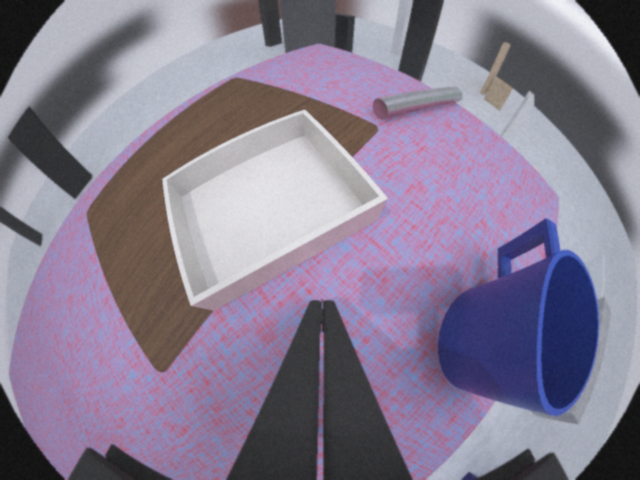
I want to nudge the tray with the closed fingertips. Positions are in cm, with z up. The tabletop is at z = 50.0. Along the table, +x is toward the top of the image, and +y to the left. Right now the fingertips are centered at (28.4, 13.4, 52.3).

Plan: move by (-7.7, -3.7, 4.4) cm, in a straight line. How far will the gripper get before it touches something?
All the way

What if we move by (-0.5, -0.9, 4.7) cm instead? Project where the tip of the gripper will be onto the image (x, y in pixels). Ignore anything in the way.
(346, 307)

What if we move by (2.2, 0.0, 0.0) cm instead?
(322, 268)

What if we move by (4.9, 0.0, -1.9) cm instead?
(321, 238)

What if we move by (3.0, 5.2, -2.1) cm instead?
(250, 264)
